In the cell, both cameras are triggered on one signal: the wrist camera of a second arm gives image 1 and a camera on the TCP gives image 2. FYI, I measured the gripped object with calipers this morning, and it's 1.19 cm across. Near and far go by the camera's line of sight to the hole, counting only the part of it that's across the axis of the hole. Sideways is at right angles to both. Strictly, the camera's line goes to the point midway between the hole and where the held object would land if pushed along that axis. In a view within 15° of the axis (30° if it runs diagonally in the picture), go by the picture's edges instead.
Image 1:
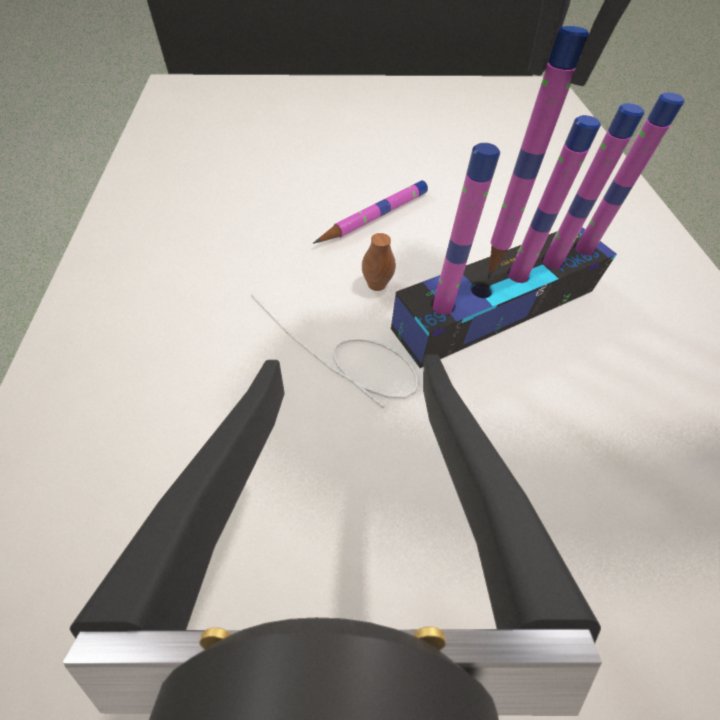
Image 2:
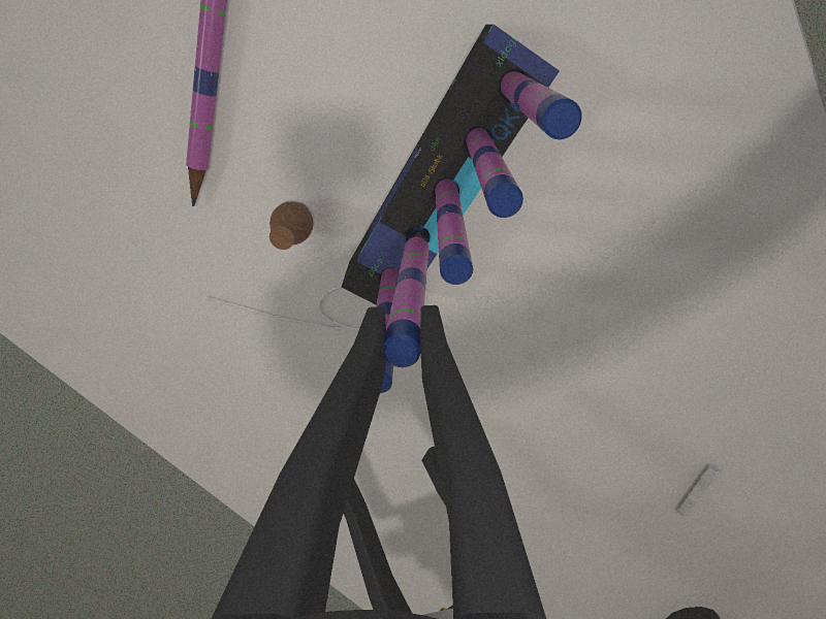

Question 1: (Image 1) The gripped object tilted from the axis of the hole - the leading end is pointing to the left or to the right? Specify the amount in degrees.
Right, 1 degree

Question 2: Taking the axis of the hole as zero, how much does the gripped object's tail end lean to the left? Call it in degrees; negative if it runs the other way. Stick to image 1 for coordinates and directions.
+1

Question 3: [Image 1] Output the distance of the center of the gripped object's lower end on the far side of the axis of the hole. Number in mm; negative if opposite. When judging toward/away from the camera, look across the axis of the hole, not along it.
+4.7

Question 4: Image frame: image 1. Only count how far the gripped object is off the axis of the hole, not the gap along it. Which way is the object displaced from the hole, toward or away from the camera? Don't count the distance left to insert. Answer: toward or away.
away

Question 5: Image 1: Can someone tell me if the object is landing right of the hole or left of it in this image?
It's landing right of it.

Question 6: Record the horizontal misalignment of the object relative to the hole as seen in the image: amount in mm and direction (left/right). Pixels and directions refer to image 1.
1.3 mm right

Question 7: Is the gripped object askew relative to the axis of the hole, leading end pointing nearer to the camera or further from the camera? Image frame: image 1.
Nearer

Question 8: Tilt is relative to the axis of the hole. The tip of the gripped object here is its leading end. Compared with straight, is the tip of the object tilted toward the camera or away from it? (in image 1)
The tip is tilted 4° toward the camera.
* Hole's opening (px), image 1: (482, 289)
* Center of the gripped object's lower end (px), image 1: (488, 278)
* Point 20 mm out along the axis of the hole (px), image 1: (491, 264)
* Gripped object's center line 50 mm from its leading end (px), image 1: (514, 202)
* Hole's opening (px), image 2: (417, 237)
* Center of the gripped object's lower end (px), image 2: (418, 233)
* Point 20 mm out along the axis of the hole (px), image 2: (417, 252)
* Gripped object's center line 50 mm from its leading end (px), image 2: (413, 267)
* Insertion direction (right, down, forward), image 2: [0.02, -0.50, 0.87]
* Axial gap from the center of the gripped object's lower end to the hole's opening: 6.1 mm
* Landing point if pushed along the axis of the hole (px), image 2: (419, 229)
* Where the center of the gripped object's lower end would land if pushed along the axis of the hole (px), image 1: (486, 285)
